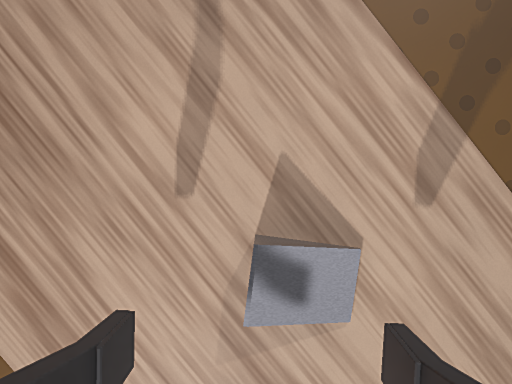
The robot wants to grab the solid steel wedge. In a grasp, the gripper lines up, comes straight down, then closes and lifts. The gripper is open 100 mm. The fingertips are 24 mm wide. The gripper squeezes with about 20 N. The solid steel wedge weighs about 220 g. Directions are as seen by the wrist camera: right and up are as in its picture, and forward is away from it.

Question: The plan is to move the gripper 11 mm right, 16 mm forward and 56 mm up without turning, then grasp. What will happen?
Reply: The fingers miss it, and close on air.
